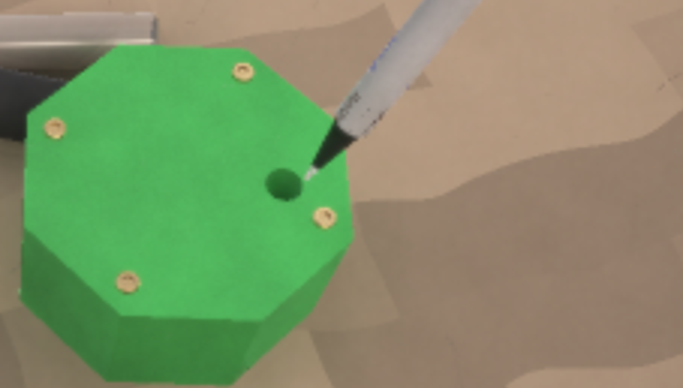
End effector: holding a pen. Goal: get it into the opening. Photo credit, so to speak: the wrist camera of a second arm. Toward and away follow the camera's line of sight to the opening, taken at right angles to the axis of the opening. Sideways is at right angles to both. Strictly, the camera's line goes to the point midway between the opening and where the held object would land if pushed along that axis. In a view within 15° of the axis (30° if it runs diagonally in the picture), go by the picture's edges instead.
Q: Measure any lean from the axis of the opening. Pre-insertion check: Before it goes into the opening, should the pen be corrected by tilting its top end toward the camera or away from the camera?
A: Its top end should be tilted 11° toward the camera.
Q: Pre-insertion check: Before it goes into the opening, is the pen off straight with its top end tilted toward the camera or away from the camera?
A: Its top end is tilted 11° away from the camera.
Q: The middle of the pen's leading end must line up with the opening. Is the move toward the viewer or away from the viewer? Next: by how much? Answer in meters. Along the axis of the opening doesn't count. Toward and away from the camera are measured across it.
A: away, 0.004 m
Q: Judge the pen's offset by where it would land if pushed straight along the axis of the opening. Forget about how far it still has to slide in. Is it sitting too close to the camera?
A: Yes
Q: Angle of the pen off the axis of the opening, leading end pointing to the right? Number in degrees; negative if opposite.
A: -12
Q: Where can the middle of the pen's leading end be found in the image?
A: x=305, y=178
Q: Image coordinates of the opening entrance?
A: x=284, y=184
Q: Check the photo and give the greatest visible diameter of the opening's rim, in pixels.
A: 39 px
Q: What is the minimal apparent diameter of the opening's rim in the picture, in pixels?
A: 32 px
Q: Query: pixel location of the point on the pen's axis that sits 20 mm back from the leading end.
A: x=355, y=117
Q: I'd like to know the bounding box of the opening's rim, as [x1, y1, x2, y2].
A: [265, 168, 303, 200]
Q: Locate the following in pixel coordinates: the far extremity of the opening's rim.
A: x=290, y=170
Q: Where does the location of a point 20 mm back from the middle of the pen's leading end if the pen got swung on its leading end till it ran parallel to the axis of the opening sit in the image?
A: x=331, y=120
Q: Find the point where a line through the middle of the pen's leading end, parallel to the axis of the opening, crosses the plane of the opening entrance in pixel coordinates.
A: x=293, y=204
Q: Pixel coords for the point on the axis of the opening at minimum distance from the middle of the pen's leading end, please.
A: x=295, y=158
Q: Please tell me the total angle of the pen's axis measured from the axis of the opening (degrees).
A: 16 degrees
